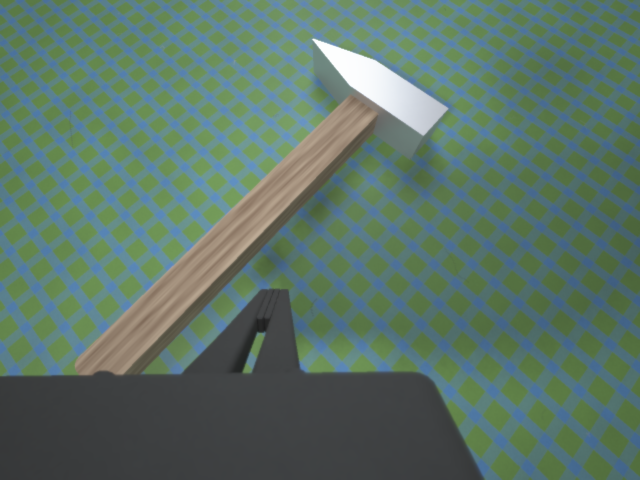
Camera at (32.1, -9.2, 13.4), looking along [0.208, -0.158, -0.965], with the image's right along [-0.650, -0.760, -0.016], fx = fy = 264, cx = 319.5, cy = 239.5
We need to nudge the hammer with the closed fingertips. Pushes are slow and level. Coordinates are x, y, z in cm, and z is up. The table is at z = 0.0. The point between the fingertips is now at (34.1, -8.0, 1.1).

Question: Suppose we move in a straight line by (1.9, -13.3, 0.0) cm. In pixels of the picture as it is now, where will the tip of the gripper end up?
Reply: (443, 107)

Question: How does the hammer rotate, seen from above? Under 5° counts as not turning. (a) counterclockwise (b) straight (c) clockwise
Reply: a
